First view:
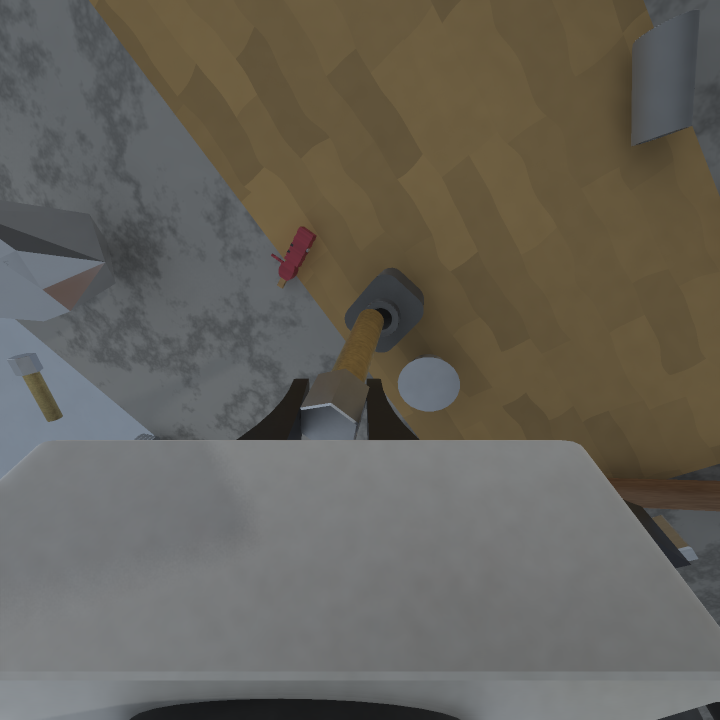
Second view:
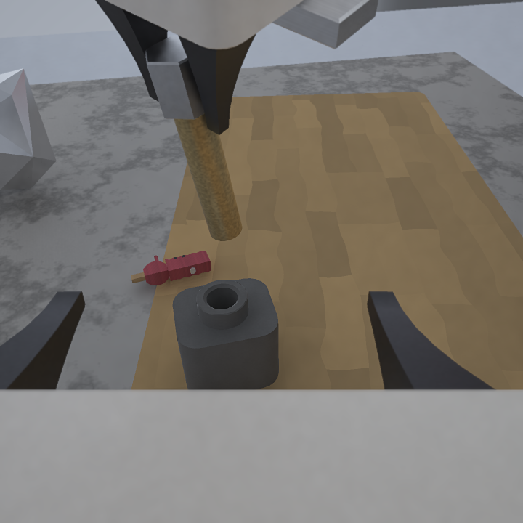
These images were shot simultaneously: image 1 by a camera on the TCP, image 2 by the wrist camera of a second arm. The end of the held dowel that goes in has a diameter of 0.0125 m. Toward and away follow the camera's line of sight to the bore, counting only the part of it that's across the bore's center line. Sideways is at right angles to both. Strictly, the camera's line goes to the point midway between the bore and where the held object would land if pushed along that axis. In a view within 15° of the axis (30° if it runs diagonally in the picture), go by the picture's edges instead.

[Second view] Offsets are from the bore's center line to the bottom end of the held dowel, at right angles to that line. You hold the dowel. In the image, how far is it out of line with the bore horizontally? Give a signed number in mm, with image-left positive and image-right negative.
-4.2 mm

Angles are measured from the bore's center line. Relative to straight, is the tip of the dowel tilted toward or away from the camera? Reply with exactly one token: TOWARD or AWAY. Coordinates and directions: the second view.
AWAY

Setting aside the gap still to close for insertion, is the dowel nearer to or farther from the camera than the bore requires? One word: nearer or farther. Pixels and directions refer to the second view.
farther

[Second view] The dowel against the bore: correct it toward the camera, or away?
toward the camera

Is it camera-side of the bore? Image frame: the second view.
No.

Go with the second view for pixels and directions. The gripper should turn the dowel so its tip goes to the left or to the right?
So the tip goes to the left.

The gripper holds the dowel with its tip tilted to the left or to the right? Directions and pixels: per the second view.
The tip is tilted to the right.
